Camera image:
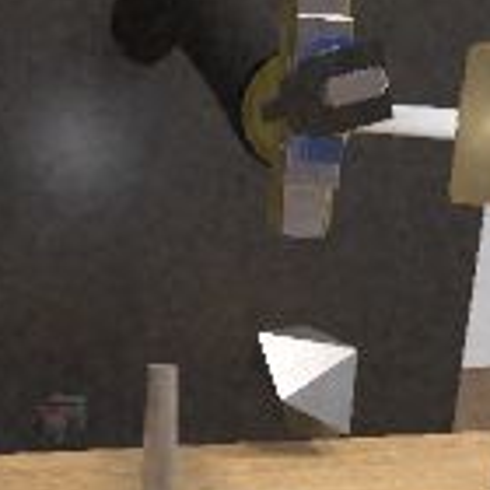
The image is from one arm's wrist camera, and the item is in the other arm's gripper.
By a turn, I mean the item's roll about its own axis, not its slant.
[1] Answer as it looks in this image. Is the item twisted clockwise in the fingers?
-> no
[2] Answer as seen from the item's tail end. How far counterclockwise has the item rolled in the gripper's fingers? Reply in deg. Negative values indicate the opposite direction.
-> -16
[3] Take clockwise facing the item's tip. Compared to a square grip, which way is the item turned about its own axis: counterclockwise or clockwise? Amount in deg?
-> counterclockwise, 16 degrees
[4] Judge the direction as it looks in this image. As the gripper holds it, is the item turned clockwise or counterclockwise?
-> counterclockwise
